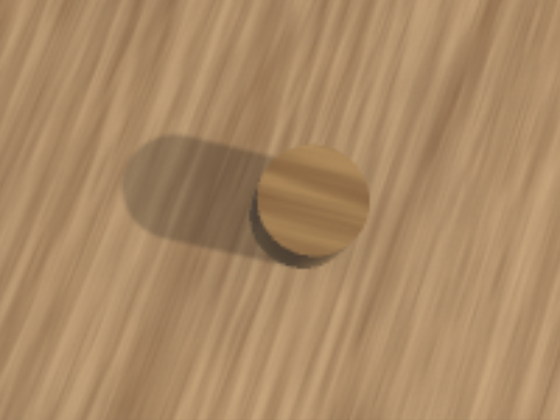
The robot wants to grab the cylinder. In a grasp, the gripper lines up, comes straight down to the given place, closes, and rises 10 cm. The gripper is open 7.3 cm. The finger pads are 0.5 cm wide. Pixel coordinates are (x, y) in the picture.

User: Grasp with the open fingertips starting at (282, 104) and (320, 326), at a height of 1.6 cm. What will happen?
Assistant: It's held firmly, and lifts cleanly.
